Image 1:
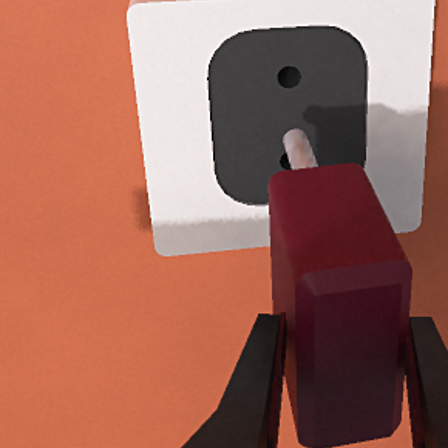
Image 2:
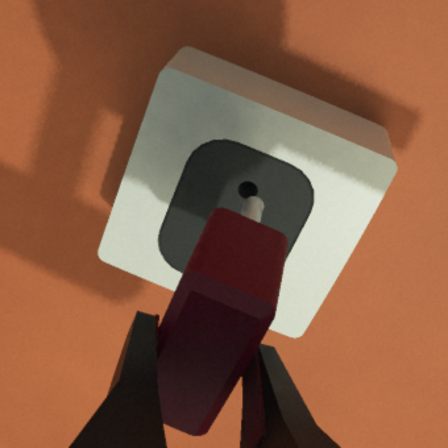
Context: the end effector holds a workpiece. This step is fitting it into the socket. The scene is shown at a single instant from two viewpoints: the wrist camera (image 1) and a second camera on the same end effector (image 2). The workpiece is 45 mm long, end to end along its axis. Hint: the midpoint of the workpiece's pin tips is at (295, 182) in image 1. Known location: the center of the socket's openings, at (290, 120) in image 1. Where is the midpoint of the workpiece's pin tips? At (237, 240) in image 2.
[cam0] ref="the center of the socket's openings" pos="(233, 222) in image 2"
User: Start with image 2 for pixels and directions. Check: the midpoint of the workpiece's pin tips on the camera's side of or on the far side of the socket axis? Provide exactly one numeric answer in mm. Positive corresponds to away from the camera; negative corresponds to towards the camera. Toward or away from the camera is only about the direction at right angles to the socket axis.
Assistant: -5
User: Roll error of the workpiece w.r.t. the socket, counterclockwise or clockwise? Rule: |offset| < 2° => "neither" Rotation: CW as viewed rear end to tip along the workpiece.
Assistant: neither
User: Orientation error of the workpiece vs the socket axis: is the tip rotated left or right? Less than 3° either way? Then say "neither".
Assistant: neither
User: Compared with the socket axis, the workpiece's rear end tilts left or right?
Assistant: left
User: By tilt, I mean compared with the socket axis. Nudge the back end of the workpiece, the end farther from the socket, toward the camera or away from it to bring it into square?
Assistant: Away from it
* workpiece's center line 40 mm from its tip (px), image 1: (346, 342)
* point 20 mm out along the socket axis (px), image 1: (304, 169)
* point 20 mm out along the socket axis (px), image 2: (221, 266)
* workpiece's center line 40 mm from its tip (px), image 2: (199, 350)
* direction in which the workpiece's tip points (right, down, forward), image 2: [0.24, -0.30, 0.92]
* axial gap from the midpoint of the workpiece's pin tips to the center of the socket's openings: 16 mm
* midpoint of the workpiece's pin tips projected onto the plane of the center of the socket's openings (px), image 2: (245, 207)
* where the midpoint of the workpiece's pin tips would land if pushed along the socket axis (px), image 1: (285, 142)
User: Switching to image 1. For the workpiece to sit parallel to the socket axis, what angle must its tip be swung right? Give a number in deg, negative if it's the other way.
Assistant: 2
